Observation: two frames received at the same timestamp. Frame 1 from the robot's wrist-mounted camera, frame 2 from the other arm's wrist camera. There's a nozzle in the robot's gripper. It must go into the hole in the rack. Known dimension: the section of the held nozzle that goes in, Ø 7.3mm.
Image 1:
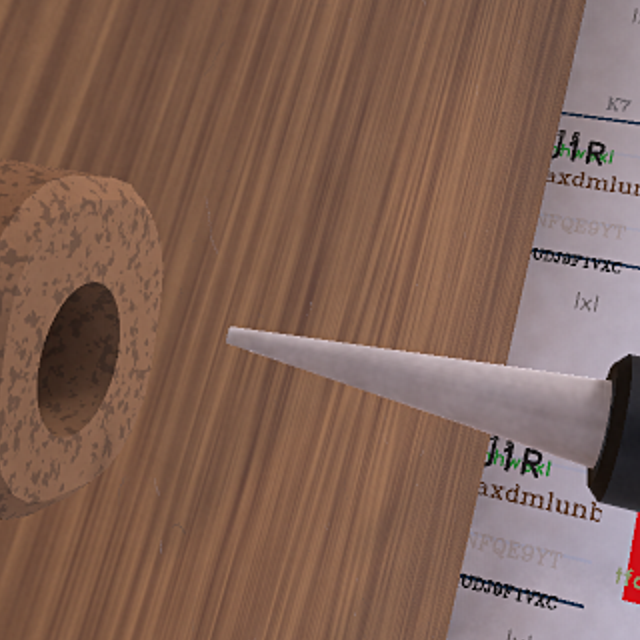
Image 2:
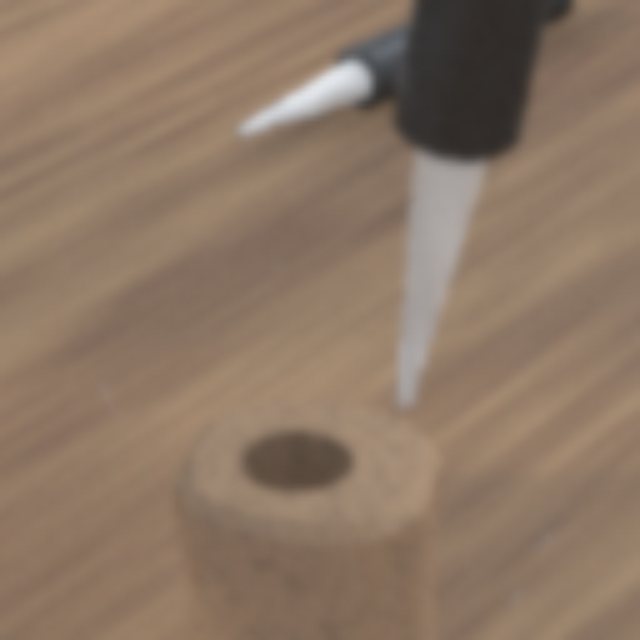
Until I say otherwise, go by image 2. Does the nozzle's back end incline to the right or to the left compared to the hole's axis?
right

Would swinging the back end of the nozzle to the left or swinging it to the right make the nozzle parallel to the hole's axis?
left

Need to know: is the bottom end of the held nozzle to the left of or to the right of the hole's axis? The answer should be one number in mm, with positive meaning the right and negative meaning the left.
+11.2

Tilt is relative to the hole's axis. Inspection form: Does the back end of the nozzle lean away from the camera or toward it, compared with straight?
The back end leans 6° toward the camera.

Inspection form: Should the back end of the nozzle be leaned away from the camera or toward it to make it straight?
The back end should be leaned 6° away from the camera.
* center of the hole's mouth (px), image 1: x=81, y=359
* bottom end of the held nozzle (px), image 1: x=228, y=335
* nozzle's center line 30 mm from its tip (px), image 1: x=578, y=419
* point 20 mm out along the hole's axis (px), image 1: x=321, y=412
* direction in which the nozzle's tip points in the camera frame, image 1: [-0.97, -0.22, 0.12]
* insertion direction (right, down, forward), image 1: [-0.95, -0.16, 0.28]
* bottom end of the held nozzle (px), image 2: x=403, y=402
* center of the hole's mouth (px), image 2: x=296, y=460
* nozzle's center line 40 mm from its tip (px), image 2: x=469, y=60
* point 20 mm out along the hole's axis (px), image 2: x=294, y=295
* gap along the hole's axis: 7.6 mm
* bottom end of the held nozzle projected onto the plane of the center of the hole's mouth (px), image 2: x=402, y=463
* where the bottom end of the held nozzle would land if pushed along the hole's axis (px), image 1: x=148, y=318
